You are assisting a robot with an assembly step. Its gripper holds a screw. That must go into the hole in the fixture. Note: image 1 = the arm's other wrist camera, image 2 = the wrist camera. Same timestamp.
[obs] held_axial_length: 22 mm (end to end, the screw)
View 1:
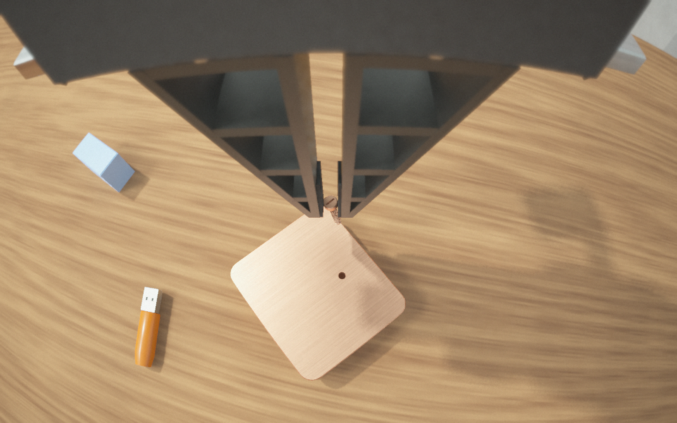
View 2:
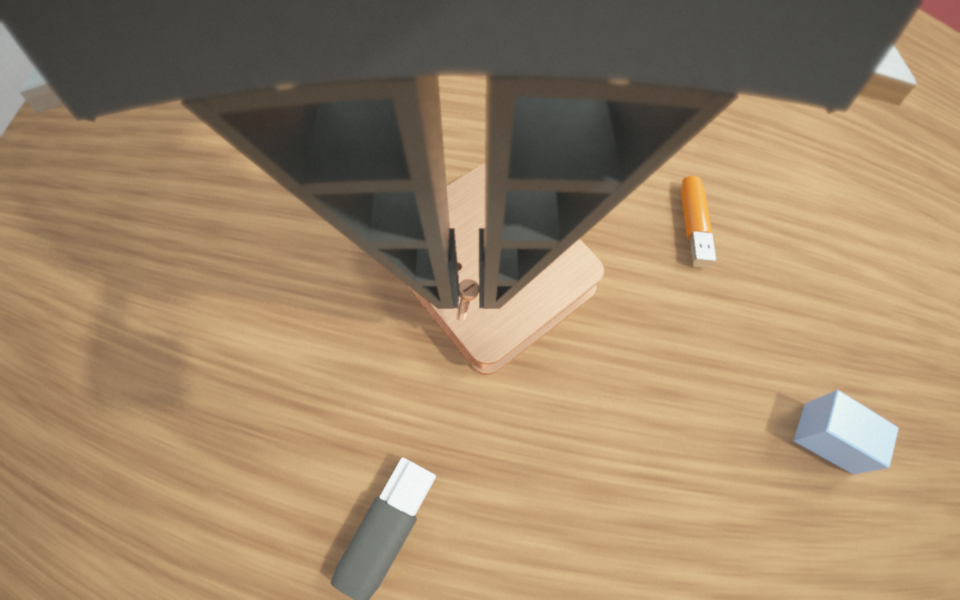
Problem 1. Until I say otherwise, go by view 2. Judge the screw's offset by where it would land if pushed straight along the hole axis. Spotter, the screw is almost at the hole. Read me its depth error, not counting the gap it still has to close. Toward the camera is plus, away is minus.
+22 mm

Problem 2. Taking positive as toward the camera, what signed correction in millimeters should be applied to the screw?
-22 mm

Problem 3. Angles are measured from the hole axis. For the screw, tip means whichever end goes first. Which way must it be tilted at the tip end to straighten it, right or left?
right

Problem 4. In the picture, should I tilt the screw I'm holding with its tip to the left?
No

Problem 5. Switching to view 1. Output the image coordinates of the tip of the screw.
x=338, y=221

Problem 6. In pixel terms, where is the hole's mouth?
x=342, y=275

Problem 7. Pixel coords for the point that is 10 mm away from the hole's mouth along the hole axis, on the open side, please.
x=342, y=270

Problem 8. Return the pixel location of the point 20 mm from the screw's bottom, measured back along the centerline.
x=330, y=203

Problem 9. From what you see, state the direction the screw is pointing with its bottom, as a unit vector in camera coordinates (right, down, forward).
[0.14, 0.38, 0.91]

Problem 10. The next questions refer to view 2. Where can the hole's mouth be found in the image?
x=457, y=266

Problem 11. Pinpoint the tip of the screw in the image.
x=460, y=316

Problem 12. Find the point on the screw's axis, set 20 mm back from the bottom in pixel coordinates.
x=468, y=290

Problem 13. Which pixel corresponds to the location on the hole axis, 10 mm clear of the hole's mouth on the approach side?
x=456, y=252

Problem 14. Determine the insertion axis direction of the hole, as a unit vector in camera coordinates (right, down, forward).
[0.00, 0.39, 0.92]

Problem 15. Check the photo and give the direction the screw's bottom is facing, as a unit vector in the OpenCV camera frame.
[-0.14, 0.38, 0.91]

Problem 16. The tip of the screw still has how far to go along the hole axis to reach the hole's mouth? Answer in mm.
9 mm

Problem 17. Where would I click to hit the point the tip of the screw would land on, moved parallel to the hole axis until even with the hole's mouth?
x=461, y=326

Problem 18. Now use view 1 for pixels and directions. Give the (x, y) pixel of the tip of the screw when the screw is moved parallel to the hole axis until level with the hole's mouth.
x=338, y=229

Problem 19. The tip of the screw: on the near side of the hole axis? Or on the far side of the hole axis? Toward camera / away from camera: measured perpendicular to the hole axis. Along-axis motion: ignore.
far side

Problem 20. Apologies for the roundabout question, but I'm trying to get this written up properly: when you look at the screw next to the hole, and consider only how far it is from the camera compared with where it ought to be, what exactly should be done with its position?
Move it closer to the camera

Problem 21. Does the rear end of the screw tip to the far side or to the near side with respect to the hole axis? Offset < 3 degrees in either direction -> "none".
none
